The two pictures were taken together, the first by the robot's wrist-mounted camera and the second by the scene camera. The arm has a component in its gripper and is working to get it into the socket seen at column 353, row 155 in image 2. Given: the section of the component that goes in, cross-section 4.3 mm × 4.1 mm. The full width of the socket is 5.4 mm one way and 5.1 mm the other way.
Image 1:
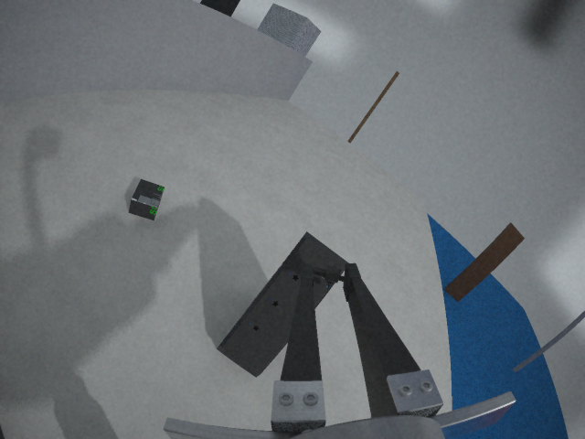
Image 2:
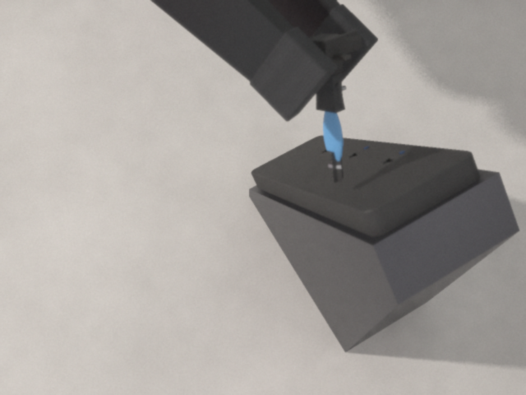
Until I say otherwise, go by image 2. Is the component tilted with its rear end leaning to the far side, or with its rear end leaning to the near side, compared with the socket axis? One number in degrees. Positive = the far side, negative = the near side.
-8
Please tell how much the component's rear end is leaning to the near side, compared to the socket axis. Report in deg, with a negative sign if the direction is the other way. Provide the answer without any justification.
8
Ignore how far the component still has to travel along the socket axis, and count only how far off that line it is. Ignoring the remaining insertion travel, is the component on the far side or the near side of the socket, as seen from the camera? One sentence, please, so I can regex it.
It is on the near side.
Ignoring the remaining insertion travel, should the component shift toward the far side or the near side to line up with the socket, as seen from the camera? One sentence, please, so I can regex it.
It should shift toward the far side.
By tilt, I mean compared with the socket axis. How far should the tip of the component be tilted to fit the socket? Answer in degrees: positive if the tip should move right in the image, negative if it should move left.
+16°
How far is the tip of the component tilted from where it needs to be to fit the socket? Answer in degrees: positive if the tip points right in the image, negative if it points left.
-16°
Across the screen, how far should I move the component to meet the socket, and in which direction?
8.6 mm to the right
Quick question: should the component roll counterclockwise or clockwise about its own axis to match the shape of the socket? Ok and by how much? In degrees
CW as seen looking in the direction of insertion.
Hard to tell from this view: somewhere between 38° clockwise and 4° clockwise. I'd look again from closer, or from another side.
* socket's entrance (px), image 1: (275, 303)
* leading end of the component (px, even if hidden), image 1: (327, 285)
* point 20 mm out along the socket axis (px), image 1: (273, 309)
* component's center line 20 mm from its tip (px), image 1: (329, 281)
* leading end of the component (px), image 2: (337, 180)
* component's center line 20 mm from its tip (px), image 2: (331, 119)
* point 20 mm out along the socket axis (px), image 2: (333, 106)
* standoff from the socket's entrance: 5.6 mm
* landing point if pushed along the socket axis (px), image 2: (343, 196)
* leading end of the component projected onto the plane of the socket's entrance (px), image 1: (326, 284)
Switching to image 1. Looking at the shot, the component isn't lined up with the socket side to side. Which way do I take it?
Left
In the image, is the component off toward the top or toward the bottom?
Top
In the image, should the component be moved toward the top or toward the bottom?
Bottom
